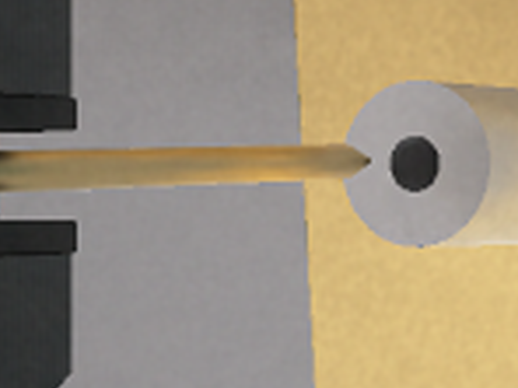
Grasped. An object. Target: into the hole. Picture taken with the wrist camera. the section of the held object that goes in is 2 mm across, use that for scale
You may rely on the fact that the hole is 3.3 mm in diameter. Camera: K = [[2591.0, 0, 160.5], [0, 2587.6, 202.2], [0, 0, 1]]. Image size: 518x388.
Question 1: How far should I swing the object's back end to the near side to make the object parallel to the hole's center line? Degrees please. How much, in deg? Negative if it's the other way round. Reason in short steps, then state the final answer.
Tip at (369, 160)
30 mm back along its center line: (68, 169)
If it were straight, that would be at (60, 152)
The difference has a component of 8.4 px to the near side
At about 17.08 px/mm, that's 8.4 / 17.08 = 0.5 mm
Its back end leans asin(0.5 / 30) = 1° that way, so its tip points to the far side
So: -1

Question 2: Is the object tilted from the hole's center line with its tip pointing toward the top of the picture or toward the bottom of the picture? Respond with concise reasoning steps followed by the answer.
Tip at (369, 160)
30 mm back along its center line: (68, 169)
If it were straight, that would be at (60, 152)
The difference has a component of 17.2 px toward the bottom of the picture
At about 21.04 px/mm, that's 17.2 / 21.04 = 0.8 mm
Its back end leans asin(0.8 / 30) = 2° that way, so its tip points toward the top of the picture
So: Up
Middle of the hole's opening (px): (414, 163)
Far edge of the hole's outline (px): (390, 163)
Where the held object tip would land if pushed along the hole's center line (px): (406, 161)
